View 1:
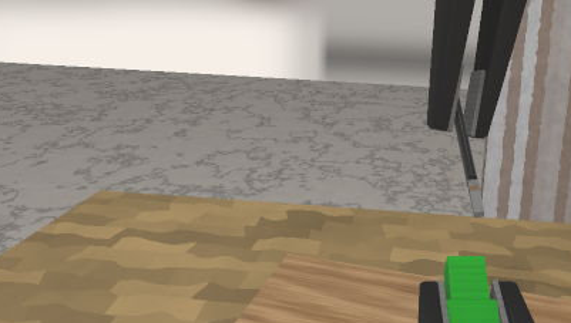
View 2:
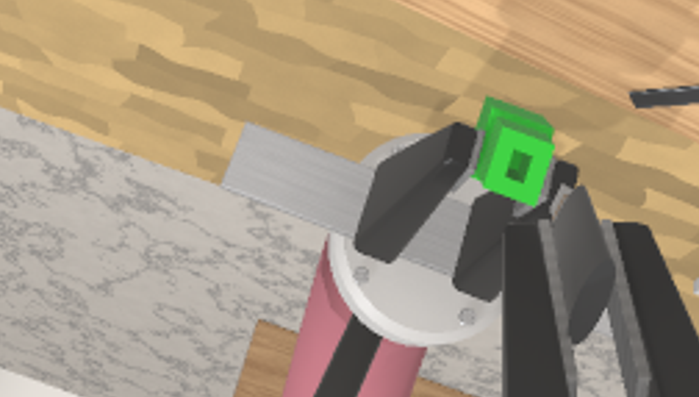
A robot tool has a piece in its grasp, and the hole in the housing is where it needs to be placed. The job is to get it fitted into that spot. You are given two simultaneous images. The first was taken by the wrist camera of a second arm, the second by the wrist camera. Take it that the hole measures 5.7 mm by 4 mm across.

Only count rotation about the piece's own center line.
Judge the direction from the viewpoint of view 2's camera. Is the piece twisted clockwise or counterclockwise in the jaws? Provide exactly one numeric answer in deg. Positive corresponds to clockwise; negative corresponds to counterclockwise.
28

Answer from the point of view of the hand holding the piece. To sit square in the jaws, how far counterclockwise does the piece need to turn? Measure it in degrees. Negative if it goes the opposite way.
28

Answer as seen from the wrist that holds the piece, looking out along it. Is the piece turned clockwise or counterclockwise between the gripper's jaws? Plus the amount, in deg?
28 degrees clockwise
